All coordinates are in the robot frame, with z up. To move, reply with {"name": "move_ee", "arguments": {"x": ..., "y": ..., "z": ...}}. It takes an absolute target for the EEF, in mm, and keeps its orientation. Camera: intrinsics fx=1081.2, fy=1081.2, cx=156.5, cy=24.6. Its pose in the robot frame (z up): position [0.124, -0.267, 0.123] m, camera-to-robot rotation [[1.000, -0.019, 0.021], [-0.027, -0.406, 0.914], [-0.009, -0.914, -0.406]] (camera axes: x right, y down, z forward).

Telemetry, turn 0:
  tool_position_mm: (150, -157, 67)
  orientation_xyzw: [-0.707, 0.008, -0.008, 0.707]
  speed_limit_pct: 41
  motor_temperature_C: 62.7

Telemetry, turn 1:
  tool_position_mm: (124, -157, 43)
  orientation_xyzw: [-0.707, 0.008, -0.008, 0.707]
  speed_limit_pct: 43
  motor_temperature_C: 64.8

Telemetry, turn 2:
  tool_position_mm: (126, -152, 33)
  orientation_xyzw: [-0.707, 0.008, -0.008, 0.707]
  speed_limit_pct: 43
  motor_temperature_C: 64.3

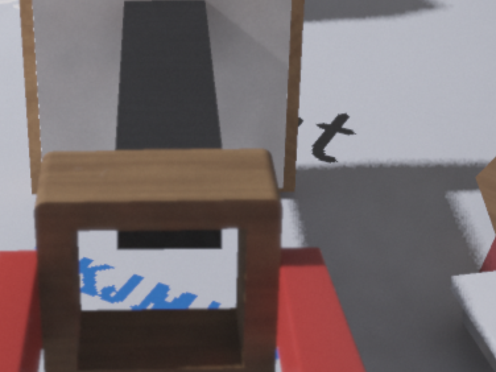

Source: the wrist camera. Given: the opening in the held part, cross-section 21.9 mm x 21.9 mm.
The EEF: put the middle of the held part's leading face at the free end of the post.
{"name": "move_ee", "arguments": {"x": 128, "y": -146, "z": 35}}
